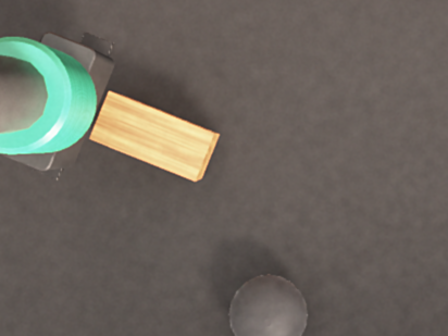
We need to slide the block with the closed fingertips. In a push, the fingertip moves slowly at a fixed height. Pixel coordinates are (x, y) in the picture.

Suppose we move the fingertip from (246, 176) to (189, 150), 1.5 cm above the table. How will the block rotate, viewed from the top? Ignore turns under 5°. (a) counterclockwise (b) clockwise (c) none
c

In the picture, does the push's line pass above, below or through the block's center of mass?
Through it

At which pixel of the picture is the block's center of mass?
(157, 136)
